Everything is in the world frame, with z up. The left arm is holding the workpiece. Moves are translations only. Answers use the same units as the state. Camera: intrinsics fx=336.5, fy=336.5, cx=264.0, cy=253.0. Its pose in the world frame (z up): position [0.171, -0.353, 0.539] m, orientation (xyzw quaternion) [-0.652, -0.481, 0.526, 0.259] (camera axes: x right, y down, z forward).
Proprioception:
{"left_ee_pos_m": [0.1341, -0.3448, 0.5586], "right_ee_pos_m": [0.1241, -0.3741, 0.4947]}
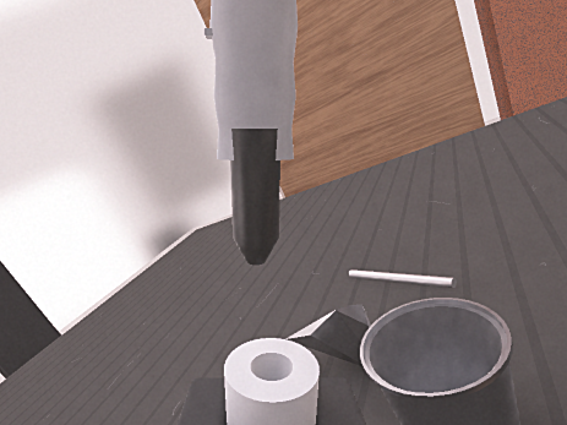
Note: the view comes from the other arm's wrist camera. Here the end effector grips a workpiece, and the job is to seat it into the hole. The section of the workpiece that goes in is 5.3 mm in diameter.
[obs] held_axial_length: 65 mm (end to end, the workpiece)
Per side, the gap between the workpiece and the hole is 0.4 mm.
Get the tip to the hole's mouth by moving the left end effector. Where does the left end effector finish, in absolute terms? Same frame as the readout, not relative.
[0.1319, -0.3504, 0.5425]
